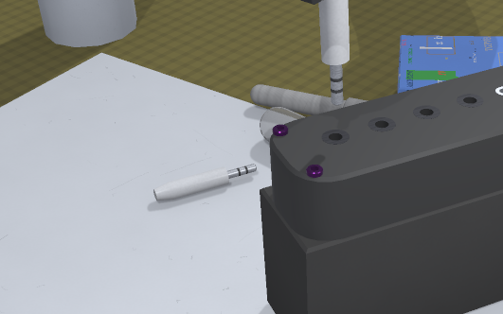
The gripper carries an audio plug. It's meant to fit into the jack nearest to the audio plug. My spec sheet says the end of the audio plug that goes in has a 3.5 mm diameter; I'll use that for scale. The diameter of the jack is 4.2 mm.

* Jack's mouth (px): [335, 137]

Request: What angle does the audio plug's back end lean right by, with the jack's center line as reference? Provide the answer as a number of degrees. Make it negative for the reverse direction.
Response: -2
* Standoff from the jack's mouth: 11.6 mm
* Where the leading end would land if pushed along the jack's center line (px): [337, 137]
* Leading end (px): [337, 103]
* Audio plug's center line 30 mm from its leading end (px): [333, 3]
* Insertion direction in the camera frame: [0.05, 0.75, 0.66]
